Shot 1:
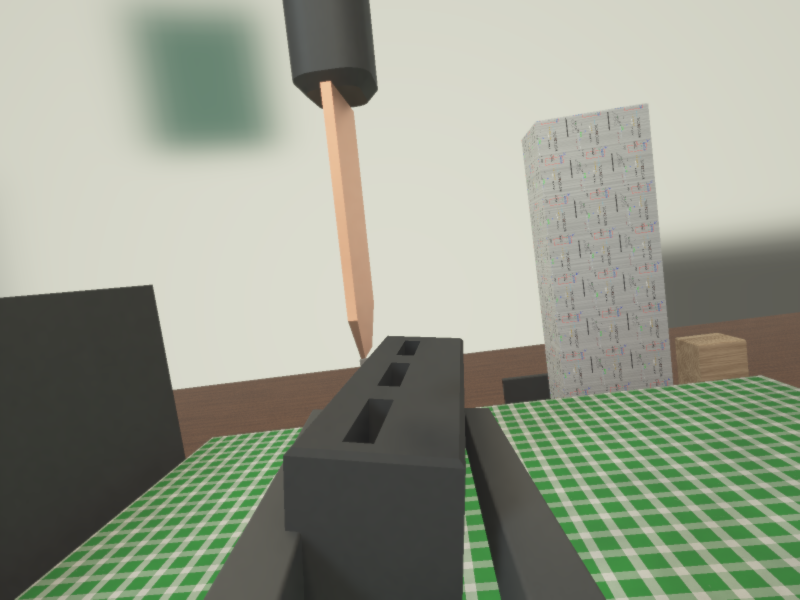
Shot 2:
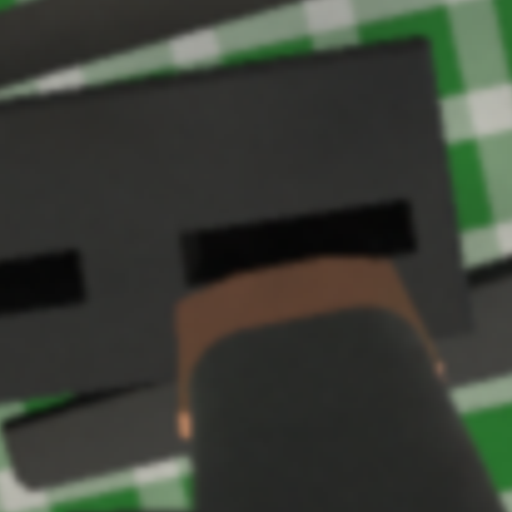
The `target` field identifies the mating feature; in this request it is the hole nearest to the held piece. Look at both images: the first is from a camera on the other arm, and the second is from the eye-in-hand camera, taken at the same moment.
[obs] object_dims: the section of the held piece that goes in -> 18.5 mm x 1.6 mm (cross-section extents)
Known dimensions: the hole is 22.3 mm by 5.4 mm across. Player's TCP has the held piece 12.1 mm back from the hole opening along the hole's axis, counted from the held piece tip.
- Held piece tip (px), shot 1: (366, 352)
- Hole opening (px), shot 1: (371, 418)
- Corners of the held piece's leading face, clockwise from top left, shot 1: (368, 347), (372, 346), (365, 358), (360, 358)
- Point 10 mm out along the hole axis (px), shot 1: (371, 365)
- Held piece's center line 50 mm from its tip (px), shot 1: (335, 68)
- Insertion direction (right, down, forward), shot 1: [0.00, 0.99, 0.12]
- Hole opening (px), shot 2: (298, 243)
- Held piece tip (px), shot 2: (280, 271)
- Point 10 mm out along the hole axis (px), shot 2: (297, 254)
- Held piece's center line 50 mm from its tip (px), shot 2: (317, 419)
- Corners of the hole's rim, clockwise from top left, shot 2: (177, 232), (410, 197), (418, 253), (186, 288)
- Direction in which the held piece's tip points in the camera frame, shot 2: [-0.07, -0.07, 0.99]
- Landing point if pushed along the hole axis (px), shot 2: (282, 257)
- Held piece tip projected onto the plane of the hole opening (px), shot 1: (367, 414)
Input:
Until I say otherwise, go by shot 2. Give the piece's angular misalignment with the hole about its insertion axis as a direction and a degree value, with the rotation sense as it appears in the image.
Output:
anticlockwise 2.2 deg
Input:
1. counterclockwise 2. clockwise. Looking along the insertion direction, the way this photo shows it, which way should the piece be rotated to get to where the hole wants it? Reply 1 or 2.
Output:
2
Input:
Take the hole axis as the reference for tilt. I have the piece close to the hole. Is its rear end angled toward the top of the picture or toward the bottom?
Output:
Bottom
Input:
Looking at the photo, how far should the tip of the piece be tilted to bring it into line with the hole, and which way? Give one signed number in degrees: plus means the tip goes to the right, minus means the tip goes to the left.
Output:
3.9°
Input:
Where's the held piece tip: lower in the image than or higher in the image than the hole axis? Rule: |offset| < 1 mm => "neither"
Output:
Lower
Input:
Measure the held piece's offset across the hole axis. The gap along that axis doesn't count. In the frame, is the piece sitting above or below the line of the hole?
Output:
Below
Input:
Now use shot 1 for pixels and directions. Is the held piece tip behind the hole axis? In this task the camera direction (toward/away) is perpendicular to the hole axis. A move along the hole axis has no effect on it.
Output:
Yes
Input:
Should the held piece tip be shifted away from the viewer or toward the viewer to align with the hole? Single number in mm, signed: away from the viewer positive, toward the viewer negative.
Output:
-1.8
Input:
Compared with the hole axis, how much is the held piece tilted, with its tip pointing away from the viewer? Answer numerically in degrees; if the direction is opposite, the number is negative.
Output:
1.9
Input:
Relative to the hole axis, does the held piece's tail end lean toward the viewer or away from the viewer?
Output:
Toward
